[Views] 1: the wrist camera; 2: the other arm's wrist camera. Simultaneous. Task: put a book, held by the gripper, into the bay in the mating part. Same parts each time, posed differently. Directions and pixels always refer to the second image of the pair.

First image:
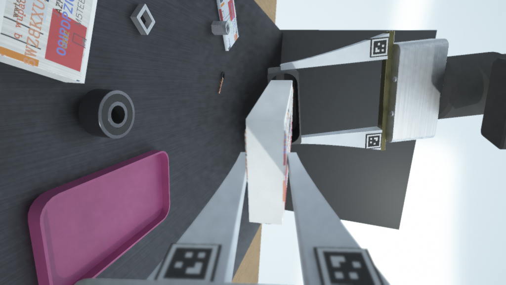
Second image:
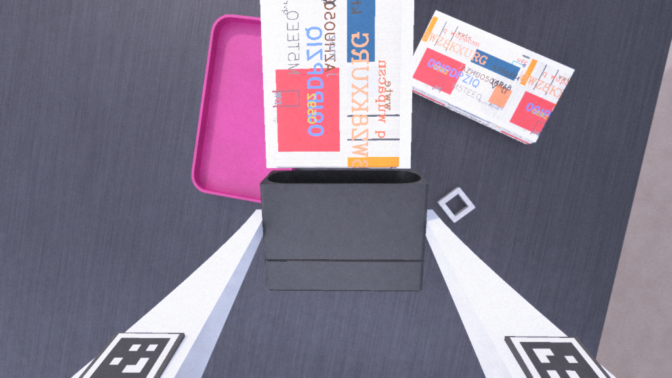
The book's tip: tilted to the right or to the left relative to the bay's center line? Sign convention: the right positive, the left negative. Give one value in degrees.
+0.2
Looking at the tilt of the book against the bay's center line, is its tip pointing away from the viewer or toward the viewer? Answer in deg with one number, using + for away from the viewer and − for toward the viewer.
-6.4
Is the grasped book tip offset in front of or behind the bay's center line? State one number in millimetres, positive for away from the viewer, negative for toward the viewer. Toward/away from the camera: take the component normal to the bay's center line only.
+4.3

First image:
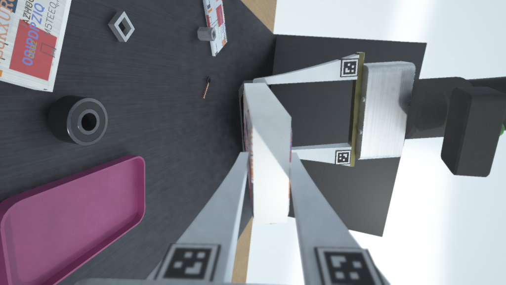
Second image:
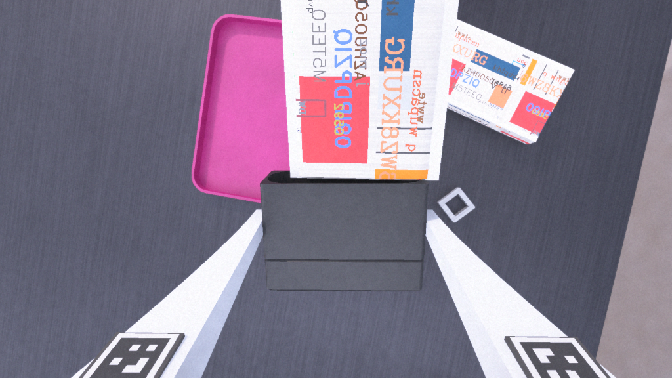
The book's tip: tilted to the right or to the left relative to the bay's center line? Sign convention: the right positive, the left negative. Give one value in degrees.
-0.6
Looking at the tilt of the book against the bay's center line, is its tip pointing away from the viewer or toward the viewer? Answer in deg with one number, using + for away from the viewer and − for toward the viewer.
+7.1

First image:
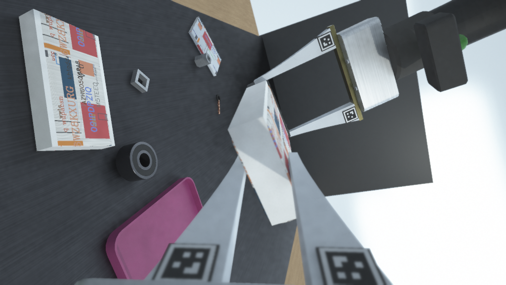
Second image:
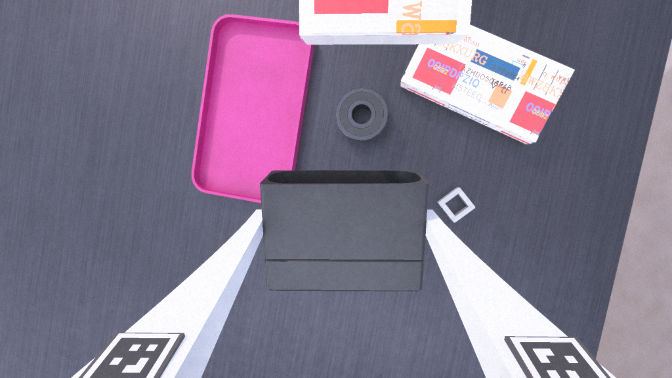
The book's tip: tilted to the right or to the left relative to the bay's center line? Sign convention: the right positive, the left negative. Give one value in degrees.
-0.7
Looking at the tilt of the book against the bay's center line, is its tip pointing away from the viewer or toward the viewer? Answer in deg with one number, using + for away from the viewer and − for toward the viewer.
-2.5
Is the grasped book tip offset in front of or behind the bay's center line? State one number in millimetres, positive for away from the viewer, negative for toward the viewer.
-3.2

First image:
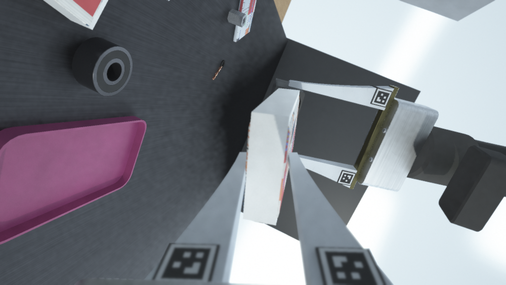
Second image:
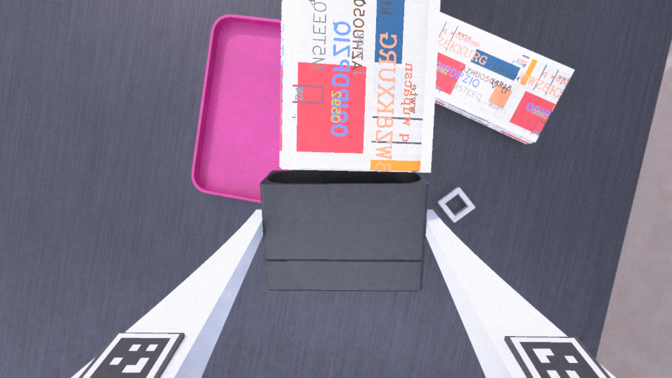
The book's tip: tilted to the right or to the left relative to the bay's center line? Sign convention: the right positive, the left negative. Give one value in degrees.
-1.8
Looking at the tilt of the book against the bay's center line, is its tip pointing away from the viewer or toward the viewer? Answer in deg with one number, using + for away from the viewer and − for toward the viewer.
-9.3
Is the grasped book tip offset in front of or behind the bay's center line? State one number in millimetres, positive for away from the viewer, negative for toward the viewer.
-3.7
